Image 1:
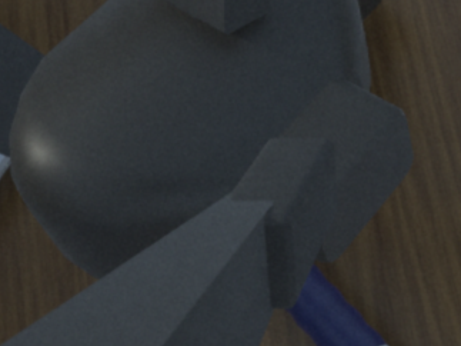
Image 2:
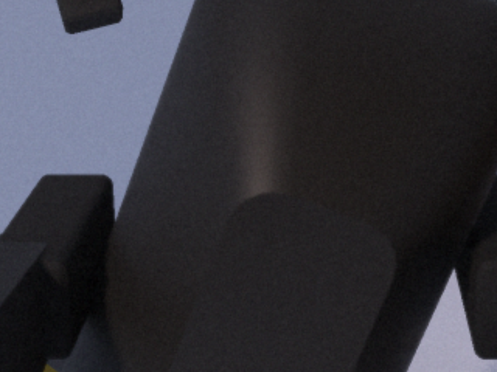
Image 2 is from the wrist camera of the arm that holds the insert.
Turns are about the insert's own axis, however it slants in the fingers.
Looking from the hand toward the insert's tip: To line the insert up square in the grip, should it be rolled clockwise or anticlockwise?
Anticlockwise
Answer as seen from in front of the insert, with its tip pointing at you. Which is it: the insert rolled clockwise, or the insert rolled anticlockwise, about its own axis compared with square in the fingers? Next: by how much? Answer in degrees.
21° anticlockwise
